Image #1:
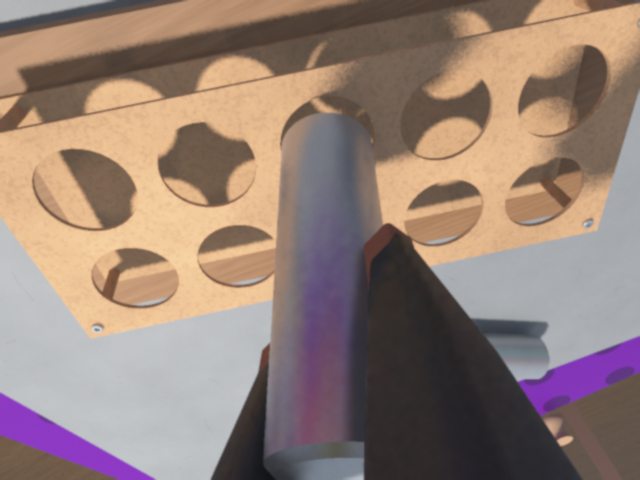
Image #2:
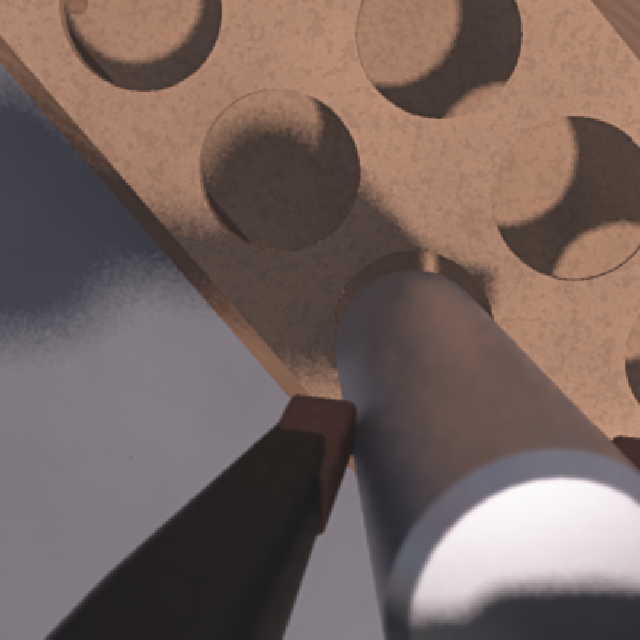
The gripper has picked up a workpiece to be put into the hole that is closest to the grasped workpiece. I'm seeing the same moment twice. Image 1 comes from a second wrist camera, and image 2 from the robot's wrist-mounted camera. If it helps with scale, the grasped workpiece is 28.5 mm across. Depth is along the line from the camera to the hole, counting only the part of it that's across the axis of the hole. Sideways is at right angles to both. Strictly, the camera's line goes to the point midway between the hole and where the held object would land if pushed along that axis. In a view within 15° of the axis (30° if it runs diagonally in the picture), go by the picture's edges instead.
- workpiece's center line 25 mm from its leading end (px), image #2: (430, 381)

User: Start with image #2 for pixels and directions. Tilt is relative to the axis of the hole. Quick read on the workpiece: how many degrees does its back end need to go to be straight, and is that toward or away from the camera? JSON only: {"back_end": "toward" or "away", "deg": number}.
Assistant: {"back_end": "away", "deg": 6}

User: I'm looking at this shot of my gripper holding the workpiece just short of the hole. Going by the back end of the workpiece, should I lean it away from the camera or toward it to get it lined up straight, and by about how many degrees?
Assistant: Away from the camera, 6°
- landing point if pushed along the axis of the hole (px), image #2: (413, 337)
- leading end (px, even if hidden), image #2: (410, 343)
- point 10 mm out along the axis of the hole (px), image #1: (333, 157)
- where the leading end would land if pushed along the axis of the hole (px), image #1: (324, 140)

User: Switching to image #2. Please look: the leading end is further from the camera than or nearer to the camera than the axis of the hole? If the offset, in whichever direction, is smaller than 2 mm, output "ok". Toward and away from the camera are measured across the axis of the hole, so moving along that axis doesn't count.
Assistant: ok
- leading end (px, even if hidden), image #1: (326, 146)

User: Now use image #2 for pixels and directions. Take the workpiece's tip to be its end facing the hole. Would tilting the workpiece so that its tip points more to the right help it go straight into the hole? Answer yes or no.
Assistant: yes

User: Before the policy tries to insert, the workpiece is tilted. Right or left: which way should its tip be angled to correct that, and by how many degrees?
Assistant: Right, 13 degrees
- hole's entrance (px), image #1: (327, 142)
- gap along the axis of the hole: 4 mm
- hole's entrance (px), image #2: (413, 330)
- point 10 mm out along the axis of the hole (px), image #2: (407, 343)
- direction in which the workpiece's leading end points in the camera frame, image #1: [-0.02, -0.77, 0.64]
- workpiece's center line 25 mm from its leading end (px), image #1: (328, 203)

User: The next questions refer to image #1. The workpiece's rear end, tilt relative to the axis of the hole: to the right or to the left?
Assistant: left

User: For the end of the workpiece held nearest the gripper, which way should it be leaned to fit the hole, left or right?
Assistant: right

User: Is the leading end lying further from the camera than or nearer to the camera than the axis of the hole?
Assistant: nearer
